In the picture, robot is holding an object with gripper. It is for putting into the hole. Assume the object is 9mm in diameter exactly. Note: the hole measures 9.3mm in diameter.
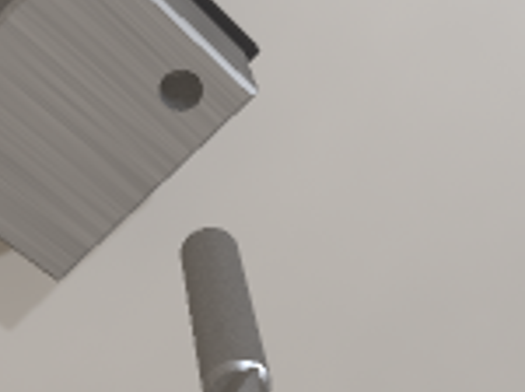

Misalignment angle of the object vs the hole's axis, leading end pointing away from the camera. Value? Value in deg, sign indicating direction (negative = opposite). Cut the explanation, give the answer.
-0.5
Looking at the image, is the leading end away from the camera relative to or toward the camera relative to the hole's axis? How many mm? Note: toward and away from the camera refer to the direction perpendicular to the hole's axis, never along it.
Toward, 2.5 mm
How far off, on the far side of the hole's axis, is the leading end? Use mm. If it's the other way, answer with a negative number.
-2.5
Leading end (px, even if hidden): [208, 249]
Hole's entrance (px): [180, 90]
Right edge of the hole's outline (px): [202, 86]
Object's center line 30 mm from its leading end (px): [232, 366]
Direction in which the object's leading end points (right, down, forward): [-0.15, -0.57, 0.81]
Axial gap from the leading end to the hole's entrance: 69.7 mm
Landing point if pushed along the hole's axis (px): [173, 80]
